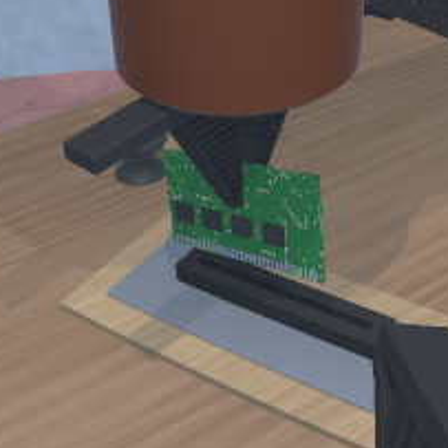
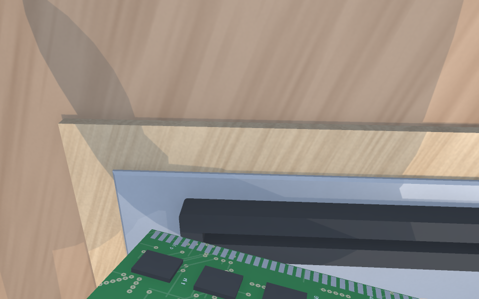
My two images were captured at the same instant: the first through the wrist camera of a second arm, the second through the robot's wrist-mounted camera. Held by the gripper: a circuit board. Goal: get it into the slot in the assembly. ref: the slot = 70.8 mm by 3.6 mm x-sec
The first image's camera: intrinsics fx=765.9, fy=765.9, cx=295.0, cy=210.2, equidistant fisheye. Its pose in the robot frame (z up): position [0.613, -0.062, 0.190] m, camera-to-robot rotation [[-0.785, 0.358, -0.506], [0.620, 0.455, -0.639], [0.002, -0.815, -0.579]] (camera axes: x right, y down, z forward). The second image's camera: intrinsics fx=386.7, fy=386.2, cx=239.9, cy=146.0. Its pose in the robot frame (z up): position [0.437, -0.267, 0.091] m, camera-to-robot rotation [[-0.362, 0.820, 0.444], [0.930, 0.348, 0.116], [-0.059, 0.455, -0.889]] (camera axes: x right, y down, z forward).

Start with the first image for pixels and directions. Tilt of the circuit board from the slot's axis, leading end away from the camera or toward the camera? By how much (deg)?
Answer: toward, 14°

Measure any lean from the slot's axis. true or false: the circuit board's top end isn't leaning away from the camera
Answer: false

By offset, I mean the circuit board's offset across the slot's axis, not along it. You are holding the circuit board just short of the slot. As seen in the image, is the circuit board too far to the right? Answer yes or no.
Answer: No

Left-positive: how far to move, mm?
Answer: -12.4 mm

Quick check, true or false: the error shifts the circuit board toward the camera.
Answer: False

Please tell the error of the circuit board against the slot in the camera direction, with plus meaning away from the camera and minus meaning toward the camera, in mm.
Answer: +7.7 mm

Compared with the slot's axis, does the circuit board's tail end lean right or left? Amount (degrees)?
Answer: left, 3°

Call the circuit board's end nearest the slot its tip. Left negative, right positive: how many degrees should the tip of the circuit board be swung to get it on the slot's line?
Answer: -3°

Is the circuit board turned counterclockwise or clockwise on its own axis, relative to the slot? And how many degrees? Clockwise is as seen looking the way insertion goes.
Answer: clockwise, 7°

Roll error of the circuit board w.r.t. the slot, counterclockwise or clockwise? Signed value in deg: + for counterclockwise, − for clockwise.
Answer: -7

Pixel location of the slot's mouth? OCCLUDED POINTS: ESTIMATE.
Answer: x=280, y=291

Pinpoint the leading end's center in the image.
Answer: x=244, y=260

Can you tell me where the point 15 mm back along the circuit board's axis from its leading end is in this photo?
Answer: x=240, y=221

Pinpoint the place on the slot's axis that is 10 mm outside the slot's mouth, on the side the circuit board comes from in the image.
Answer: x=280, y=269

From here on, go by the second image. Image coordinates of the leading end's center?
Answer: x=284, y=265

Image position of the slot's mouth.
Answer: x=340, y=243

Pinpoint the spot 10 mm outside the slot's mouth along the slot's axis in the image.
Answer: x=347, y=272

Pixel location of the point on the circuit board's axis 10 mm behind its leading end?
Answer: x=278, y=292

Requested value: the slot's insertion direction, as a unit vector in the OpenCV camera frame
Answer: [0.06, -0.45, 0.89]

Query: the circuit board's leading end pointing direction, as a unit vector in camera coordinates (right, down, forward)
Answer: [0.24, -0.28, 0.93]

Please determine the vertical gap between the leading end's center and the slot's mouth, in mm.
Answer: 8.2 mm

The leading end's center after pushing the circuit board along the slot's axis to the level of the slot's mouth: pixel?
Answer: x=282, y=242

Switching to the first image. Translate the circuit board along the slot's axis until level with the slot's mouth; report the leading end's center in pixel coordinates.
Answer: x=245, y=278

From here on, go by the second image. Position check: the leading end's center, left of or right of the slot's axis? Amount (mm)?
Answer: left, 14.4 mm

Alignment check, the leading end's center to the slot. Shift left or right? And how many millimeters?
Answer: right, 14.4 mm
